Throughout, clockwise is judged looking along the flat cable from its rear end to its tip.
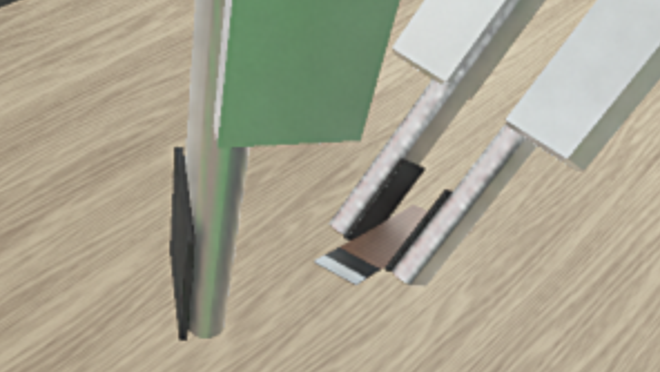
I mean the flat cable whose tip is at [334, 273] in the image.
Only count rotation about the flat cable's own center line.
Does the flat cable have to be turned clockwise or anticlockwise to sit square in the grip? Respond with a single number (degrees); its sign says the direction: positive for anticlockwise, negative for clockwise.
11.4
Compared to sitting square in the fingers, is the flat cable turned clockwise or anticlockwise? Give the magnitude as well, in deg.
11.4° clockwise
